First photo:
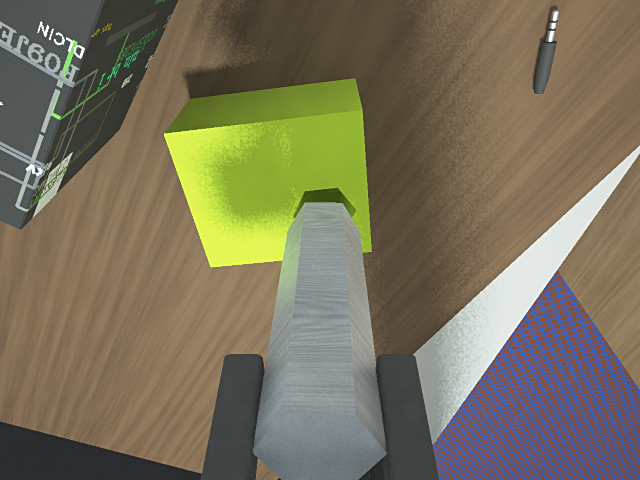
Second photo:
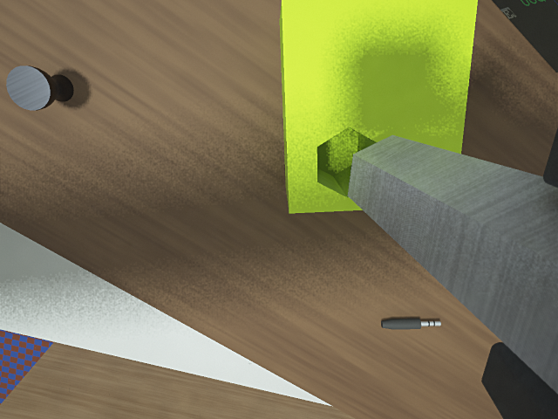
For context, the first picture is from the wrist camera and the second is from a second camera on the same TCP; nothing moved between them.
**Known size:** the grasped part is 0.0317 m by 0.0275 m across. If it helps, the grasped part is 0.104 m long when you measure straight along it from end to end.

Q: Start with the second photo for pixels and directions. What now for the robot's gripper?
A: Swing the grasped part's rear end 5.1° left, pivoting on its tip. Turn it 7.0° counterclockwise, as seen from its rear end. Move the grasped part 8.8 mm left. Then push it straight in.
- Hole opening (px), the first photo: [324, 213]
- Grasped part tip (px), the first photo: [323, 230]
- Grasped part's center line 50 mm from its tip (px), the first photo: [322, 304]
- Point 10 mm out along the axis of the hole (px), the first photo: [324, 224]
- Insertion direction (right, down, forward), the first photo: [0.00, -0.59, 0.81]
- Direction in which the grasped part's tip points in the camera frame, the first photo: [0.02, -0.52, 0.86]
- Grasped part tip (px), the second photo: [385, 177]
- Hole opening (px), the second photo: [348, 163]
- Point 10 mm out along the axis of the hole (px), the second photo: [352, 168]
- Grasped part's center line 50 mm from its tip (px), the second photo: [459, 220]
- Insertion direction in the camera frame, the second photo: [-0.02, -0.31, 0.95]
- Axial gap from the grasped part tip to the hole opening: 27.8 mm
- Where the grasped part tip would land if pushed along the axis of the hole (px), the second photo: [367, 163]
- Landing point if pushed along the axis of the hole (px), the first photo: [323, 198]
